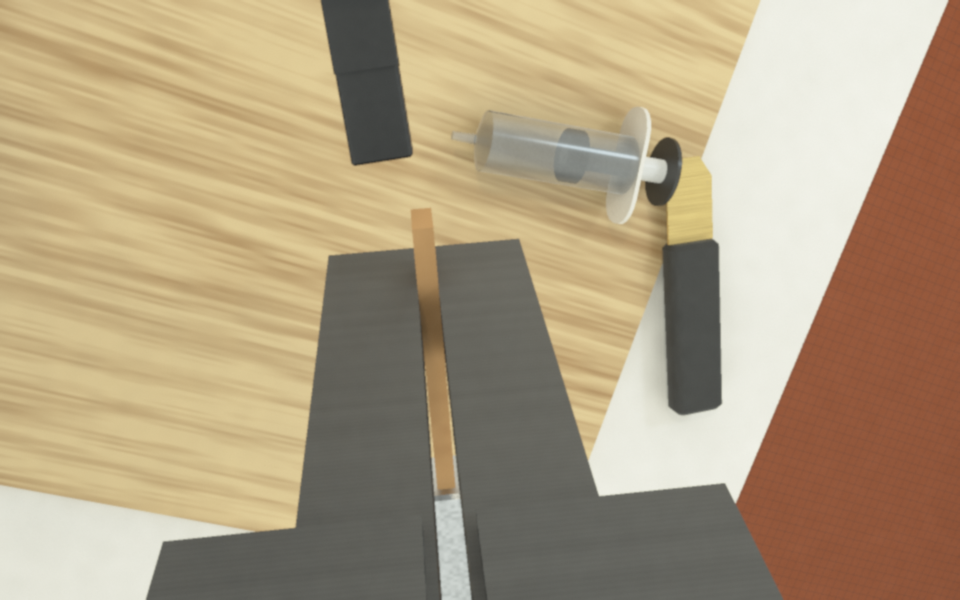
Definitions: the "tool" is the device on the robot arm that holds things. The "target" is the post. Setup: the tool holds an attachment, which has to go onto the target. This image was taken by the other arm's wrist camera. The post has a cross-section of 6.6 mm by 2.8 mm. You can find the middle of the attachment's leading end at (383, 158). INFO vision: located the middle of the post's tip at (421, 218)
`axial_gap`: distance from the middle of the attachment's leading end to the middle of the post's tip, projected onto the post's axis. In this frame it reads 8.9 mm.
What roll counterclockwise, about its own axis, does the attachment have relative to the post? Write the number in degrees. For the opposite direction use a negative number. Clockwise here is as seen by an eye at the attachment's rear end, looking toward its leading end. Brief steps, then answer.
Across its leading end, its midline runs from (354, 162) to (413, 153)
Matched to the post, that would run from (354, 162) to (413, 153)
So it's rolled about 0°
Final answer: 0

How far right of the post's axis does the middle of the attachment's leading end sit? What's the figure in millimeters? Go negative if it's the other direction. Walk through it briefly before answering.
Leading end at (383, 158), post at (421, 218)
Gap along the axis ≈ 8.9 mm
Pushed straight on, it lands at (390, 221)
Its miss has a component of 31.1 px left
Scale that way ≈ 7.55 px/mm
Offset = 31.1 / 7.55 = 4.1 mm
Final answer: -4.1

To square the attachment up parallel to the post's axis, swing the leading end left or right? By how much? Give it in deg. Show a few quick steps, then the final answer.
Leading end at (383, 158)
10 mm back along its center line: (370, 78)
If it were straight, that would be at (375, 80)
The difference has a component of 5.4 px left
At about 8.1 px/mm, that's 5.4 / 8.1 = 0.7 mm
Its rear end leans asin(0.7 / 10) = 4° that way, so its leading end points right
Final answer: Left, 4°

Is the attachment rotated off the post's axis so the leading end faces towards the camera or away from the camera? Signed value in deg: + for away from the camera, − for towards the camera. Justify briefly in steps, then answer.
If it were straight, the attachment would be seen about 70° from end-on
It's seen about 86° from end-on
Its rear end leans 86 - 70 = 16° away from the camera, so its leading end points towards the camera
Final answer: -16
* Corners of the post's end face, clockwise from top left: (410, 209), (431, 207), (433, 227), (411, 229)
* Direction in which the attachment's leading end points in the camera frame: [0.15, 0.96, 0.24]
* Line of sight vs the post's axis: 66°
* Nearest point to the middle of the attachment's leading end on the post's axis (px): (415, 154)
